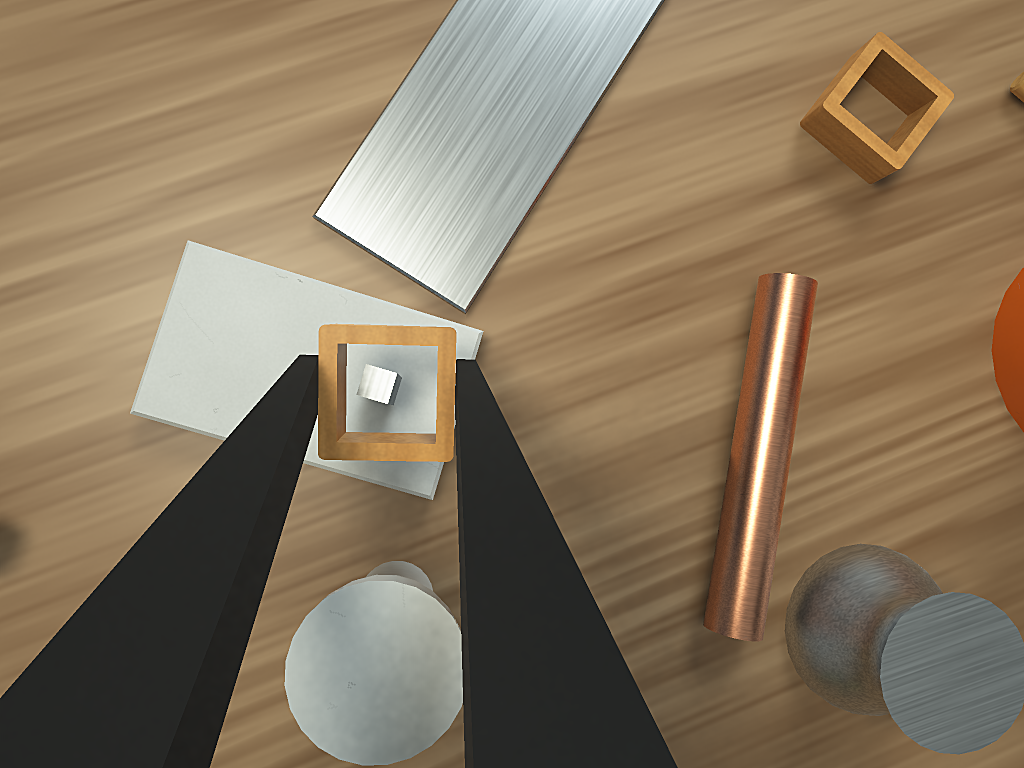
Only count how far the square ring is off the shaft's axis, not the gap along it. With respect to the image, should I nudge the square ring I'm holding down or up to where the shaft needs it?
up
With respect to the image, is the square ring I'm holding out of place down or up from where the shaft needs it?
down
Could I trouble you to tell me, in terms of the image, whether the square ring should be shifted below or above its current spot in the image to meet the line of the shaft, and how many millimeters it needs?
Above, 1 mm
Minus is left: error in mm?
3 mm
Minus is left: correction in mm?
-3 mm
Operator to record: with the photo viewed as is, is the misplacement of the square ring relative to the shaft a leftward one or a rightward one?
Rightward
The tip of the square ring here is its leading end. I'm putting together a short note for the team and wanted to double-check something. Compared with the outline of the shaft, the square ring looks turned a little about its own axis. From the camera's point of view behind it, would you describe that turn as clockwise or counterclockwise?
Counterclockwise
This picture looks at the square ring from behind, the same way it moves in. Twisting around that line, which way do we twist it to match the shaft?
Clockwise.
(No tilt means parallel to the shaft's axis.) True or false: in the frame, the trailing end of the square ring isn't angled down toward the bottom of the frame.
False
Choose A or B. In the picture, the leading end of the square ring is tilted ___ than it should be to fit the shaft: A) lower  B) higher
B
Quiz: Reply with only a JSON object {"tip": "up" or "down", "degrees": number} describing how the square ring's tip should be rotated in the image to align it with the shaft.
{"tip": "down", "degrees": 8}
